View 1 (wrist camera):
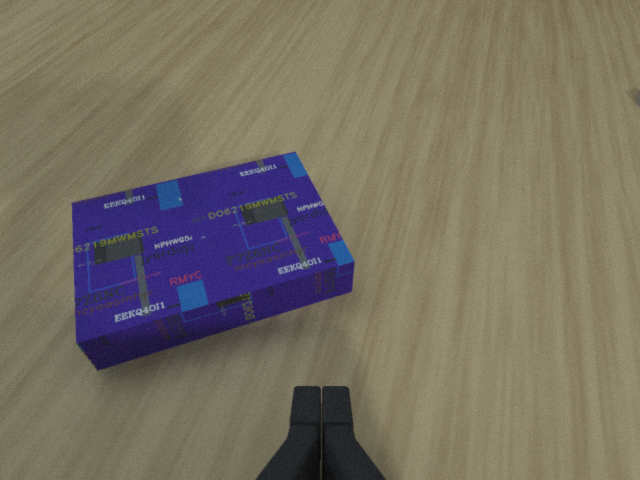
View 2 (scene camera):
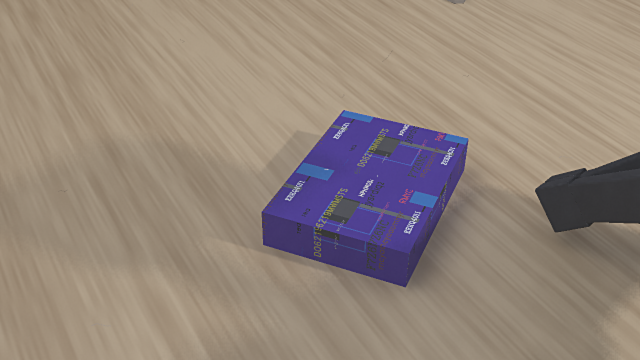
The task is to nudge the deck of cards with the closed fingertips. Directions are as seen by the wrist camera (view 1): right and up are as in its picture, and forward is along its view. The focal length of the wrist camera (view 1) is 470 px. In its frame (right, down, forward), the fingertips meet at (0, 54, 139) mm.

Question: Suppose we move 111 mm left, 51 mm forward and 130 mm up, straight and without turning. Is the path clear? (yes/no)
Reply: yes

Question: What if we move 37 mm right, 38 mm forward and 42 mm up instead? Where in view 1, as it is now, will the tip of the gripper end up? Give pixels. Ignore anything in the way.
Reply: (418, 270)

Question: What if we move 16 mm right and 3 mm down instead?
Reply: (375, 431)
